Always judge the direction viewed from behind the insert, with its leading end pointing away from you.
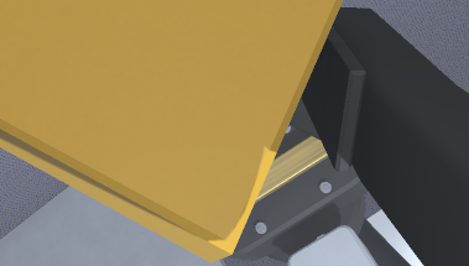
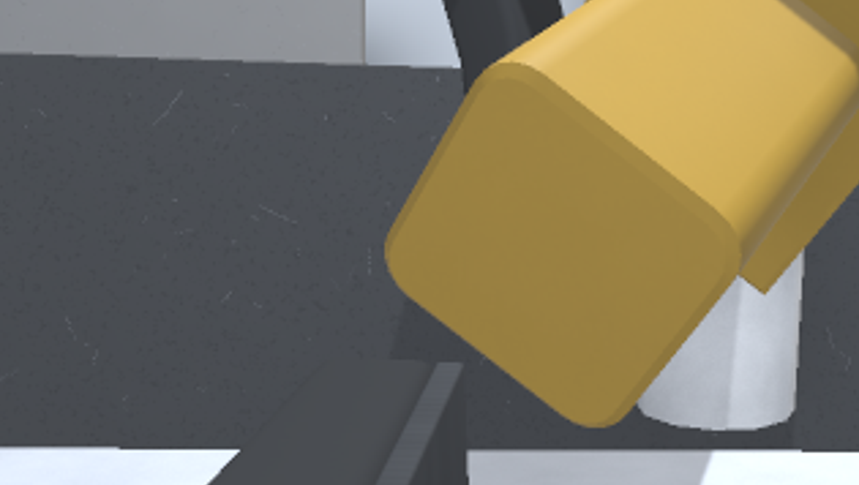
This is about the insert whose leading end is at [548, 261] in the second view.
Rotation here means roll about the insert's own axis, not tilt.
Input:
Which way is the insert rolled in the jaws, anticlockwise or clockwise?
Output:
clockwise
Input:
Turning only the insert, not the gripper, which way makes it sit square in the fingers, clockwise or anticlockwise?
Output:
anticlockwise
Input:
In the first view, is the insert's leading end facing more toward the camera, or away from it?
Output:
away
